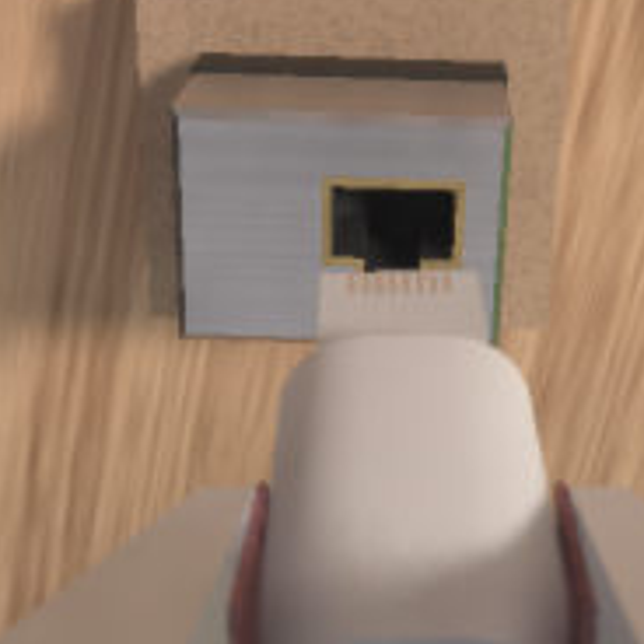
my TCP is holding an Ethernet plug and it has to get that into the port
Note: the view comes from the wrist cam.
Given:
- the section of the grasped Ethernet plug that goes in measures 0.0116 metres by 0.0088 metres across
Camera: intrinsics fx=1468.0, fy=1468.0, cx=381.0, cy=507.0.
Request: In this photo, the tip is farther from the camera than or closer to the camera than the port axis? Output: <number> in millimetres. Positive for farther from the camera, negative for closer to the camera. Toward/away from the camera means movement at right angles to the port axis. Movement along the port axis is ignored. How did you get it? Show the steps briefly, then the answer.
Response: Tip at (399, 310), port at (392, 223)
Gap along the axis ≈ 33.6 mm
Pushed straight in, it lands at (402, 194)
Its miss has a component of 30.0 px closer to the camera
Scale that way ≈ 10.21 px/mm
Offset = 30.0 / 10.21 = 2.9 mm
=> -2.9
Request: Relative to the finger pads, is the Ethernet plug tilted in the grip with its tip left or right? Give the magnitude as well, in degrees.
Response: left, 2°
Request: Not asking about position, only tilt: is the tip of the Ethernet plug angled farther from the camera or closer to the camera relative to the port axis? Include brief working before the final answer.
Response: If it were straight, the Ethernet plug would be seen about 19° from end-on
It's seen about 26° from end-on
Its rear end leans 26 - 19 = 7° farther from the camera, so its tip points closer to the camera
=> closer
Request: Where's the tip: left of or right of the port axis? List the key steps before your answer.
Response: Tip at (399, 310), port at (392, 223)
Gap along the axis ≈ 33.6 mm
Pushed straight in, it lands at (402, 194)
Its miss has a component of 8.3 px right
Scale that way ≈ 10.37 px/mm
Offset = 8.3 / 10.37 = 0.8 mm
=> right
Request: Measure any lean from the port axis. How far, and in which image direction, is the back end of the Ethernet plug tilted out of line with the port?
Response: 2° to the right
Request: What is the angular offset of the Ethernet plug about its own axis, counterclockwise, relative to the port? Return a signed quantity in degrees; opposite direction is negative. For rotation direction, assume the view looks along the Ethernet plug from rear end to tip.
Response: 2
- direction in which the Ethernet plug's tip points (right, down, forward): [-0.01, -0.55, 0.83]
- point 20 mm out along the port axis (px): (389, 289)
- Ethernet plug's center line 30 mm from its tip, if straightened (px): (394, 484)
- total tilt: 7°
